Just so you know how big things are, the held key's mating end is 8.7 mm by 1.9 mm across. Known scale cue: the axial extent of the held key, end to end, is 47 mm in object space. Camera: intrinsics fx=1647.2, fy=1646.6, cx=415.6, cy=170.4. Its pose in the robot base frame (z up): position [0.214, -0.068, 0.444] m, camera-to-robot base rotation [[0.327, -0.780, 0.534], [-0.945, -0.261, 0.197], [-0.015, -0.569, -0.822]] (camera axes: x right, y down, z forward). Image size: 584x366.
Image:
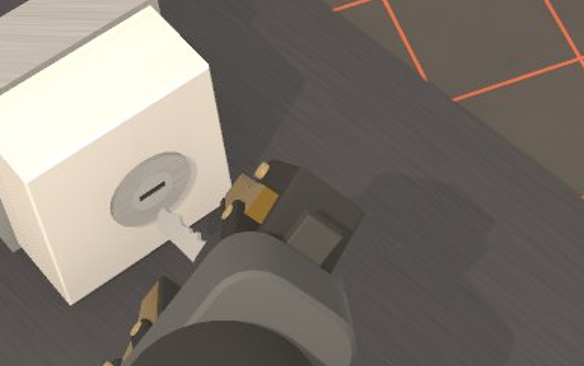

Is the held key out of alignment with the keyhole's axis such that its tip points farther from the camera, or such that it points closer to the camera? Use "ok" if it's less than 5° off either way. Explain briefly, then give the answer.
Tip at (162, 211)
20 mm back along its center line: (203, 250)
If it were straight, that would be at (201, 254)
The difference has a component of 1.9 px closer to the camera
At about 1.69 px/mm, that's 1.9 / 1.69 = 1.1 mm
Its rear end leans asin(1.1 / 20) = 3° that way, so its tip points farther from the camera
Answer: ok

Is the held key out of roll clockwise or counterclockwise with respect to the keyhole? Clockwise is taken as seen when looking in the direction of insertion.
counterclockwise

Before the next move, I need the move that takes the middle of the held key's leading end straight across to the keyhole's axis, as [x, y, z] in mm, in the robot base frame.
[2.0, -1.2, -1.6]

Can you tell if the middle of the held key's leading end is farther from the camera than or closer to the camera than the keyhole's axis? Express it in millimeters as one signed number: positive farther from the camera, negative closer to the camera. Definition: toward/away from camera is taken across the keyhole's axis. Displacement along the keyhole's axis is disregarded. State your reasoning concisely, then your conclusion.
Tip at (162, 211), keyhole at (152, 191)
Gap along the axis ≈ 8.8 mm
Pushed straight in, it lands at (145, 192)
Its miss has a component of 3.9 px closer to the camera
Scale that way ≈ 1.79 px/mm
Offset = 3.9 / 1.79 = 2.2 mm
Answer: -2.2

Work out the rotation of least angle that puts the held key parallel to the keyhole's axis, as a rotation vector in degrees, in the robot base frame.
[3, -2, -3]

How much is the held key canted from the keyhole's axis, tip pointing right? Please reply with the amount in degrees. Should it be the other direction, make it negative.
-4

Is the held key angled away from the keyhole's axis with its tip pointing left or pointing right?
left
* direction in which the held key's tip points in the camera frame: [-0.67, -0.56, 0.48]
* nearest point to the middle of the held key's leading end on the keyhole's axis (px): (169, 209)
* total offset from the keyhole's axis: 2.8 mm
